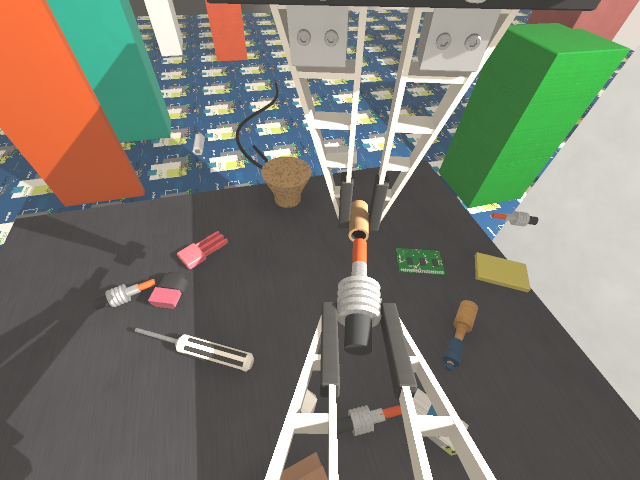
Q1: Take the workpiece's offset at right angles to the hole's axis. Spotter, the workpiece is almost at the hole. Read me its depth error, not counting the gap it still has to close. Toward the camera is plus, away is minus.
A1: +7 mm
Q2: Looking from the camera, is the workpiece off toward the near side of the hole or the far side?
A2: Near side
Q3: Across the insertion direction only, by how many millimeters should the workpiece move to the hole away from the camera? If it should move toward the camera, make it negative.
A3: +7 mm
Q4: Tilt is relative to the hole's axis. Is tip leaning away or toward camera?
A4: toward
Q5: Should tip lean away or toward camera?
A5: away
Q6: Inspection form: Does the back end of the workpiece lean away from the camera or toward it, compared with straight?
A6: The back end leans 4° away from the camera.
